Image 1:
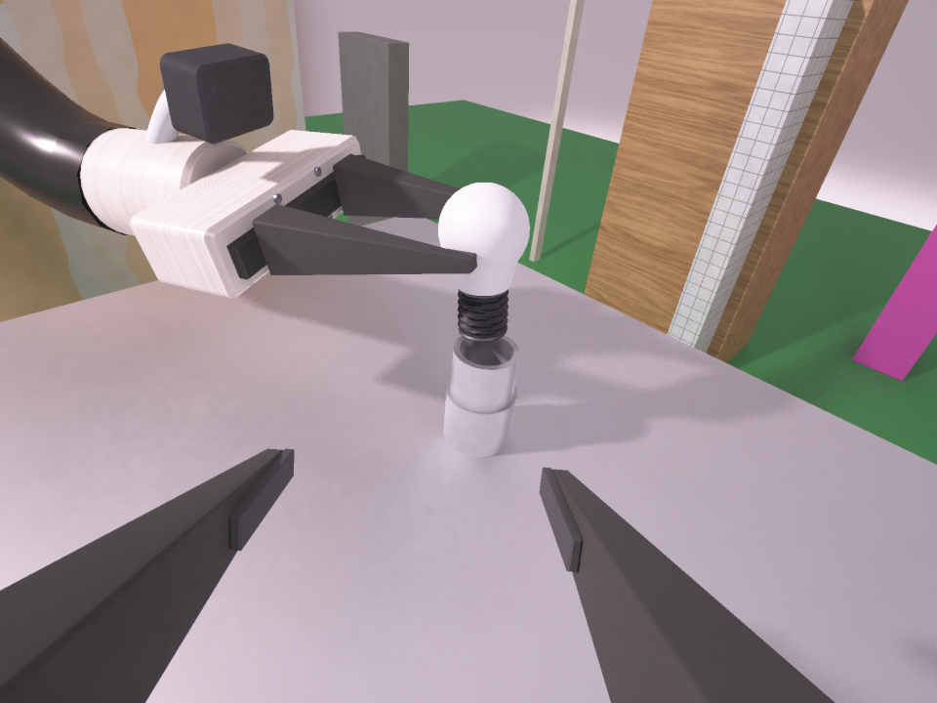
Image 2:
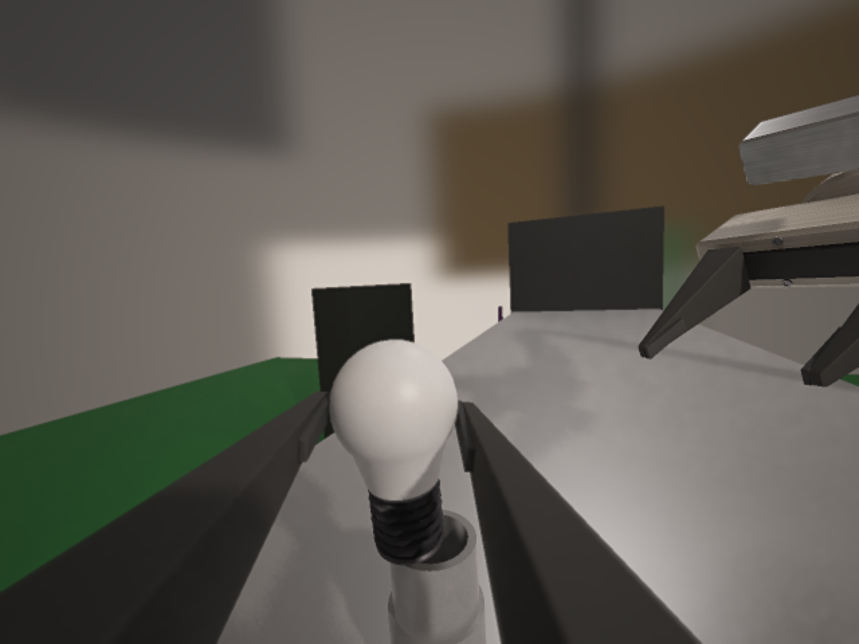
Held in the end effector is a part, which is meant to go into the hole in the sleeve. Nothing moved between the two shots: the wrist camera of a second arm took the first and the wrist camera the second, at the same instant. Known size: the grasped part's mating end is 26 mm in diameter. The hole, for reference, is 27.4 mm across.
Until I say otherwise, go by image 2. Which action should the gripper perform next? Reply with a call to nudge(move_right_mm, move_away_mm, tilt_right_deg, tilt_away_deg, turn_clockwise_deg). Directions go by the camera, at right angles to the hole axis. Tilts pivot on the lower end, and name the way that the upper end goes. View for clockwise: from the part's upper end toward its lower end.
nudge(8.4, 5.7, 2, 6, 0)
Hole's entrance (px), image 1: (486,349)
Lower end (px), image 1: (482,330)
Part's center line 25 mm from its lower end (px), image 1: (483,286)
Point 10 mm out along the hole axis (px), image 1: (488,333)
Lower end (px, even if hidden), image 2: (410,537)
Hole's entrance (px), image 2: (432,536)
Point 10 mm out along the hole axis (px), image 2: (431,512)
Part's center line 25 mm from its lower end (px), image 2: (403,477)
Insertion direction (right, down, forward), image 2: [0.05, 0.99, 0.11]
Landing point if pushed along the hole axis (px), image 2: (410,549)
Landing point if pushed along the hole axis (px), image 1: (481,338)
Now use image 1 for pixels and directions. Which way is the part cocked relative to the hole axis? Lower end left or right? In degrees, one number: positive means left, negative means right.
-4.9
